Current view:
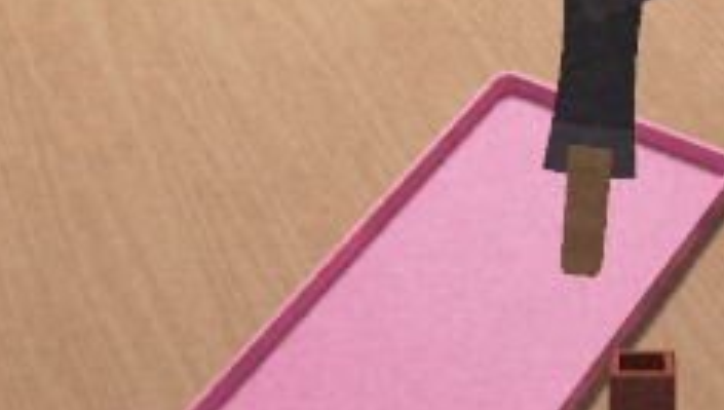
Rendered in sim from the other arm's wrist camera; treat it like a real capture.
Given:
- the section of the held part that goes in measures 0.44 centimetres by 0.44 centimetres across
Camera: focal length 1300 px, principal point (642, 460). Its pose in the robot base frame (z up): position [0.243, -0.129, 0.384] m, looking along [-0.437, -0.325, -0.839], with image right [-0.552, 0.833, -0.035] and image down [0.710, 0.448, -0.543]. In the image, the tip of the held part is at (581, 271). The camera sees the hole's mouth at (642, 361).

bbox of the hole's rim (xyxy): [619, 352, 665, 370]
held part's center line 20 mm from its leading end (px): (597, 78)
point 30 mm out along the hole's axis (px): (642, 84)
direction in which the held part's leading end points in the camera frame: [-0.10, 0.91, 0.40]
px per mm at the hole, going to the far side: 3.7
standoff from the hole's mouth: 10.5 mm
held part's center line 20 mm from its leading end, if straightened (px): (576, 80)
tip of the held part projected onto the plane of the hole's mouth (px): (583, 362)
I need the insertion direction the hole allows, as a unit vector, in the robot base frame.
[0.42, 0.24, -0.87]
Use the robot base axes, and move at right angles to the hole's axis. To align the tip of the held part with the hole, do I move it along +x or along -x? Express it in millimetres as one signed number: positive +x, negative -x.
-3.7
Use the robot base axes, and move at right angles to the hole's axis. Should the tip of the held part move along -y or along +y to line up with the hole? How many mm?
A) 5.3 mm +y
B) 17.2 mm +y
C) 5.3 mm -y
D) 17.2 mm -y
A
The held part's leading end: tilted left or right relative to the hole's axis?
left
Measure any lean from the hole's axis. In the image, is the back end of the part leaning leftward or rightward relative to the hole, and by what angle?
Rightward, 6°
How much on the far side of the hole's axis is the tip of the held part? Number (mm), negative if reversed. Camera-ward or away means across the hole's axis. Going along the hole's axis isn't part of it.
0.0
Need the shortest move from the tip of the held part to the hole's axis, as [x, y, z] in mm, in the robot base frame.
[-3.7, 5.3, -0.3]
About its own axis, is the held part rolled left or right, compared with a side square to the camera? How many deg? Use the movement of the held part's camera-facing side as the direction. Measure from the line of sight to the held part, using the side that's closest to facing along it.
Can't tell exactly from this view: probably between 7 degrees left and 29 degrees right. A closer look or another angle would help.
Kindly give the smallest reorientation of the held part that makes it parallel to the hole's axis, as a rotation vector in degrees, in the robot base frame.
[2, 6, 3]
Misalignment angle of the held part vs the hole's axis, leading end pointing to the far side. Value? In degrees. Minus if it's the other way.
-4
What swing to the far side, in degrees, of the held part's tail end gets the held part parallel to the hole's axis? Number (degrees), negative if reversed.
-4
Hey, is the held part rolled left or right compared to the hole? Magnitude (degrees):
Hard to tell from this view: somewhere between 21 degrees left and 15 degrees right. I'd look again from closer, or from another side.
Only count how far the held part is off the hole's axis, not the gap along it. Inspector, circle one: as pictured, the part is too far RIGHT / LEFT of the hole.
Left
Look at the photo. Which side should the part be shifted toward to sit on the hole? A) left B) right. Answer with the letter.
B
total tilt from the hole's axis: 7 degrees
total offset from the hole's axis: 6.5 mm
